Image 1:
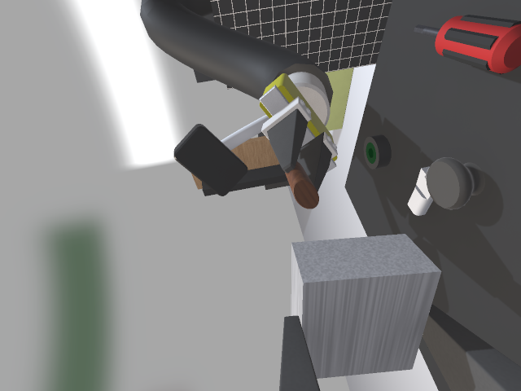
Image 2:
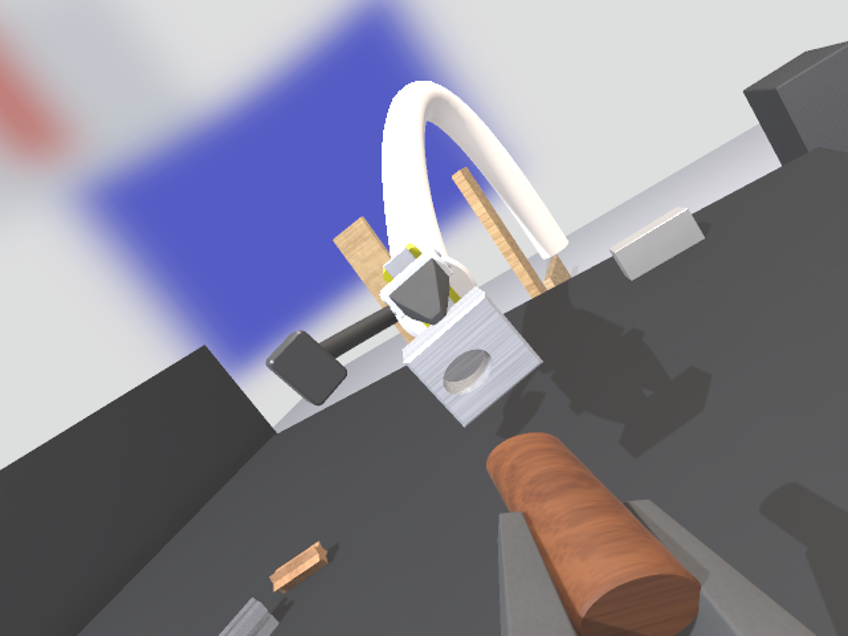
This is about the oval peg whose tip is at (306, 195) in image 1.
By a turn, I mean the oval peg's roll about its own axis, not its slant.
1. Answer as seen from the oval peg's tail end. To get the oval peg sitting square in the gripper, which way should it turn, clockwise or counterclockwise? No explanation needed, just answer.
clockwise

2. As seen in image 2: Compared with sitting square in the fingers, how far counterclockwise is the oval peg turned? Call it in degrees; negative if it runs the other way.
6

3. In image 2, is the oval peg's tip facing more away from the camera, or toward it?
away

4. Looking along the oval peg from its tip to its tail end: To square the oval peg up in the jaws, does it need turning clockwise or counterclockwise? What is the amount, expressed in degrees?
counterclockwise, 6°

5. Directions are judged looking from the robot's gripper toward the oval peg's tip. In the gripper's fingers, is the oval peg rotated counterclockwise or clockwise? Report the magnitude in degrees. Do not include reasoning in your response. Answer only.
counterclockwise, 6°
